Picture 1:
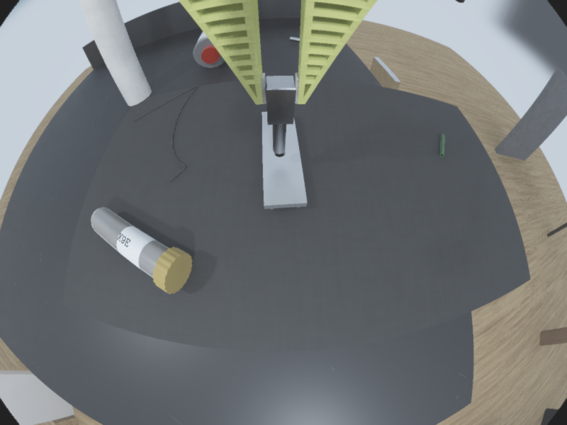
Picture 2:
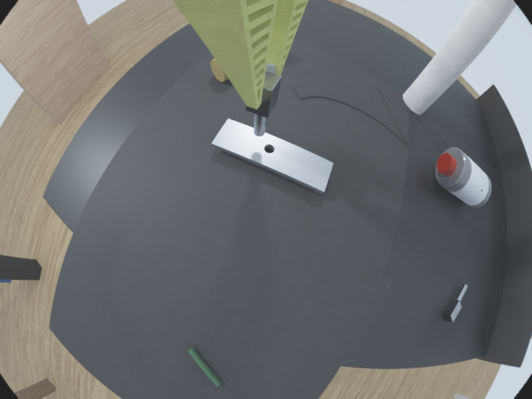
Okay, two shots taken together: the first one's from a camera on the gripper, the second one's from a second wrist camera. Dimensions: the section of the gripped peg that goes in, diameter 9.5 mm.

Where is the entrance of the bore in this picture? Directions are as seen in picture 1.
(279, 152)
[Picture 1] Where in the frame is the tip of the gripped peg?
(279, 149)
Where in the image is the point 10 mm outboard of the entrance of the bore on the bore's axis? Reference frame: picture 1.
(279, 145)
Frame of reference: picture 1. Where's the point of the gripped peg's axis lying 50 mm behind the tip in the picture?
(280, 95)
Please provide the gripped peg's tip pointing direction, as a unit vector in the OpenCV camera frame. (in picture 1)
[-0.03, 0.42, 0.91]
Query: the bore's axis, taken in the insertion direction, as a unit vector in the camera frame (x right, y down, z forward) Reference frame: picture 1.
[0.00, 0.43, 0.91]
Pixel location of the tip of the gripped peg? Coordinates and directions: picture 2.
(259, 132)
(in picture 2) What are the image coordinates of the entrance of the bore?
(269, 148)
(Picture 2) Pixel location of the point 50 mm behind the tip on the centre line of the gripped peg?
(263, 89)
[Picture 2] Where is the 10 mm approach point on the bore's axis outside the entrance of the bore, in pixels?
(270, 142)
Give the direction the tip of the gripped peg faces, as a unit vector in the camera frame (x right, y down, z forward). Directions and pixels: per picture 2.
[-0.08, 0.25, 0.96]
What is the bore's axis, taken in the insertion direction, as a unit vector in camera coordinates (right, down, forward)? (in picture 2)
[-0.10, 0.28, 0.96]
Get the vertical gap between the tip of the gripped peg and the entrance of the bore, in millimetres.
17.6 mm
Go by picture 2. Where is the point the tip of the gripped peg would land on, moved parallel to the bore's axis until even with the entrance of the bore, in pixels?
(258, 143)
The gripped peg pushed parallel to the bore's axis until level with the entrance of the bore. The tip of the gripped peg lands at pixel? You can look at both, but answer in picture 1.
(279, 163)
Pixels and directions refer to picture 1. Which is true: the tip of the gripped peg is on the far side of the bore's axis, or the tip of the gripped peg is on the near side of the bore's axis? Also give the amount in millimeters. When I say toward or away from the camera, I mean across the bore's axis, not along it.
near side, 11.9 mm
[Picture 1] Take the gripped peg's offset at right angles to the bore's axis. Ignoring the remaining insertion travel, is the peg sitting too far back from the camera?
No.
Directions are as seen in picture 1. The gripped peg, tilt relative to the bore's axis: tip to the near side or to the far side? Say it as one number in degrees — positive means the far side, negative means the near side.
0
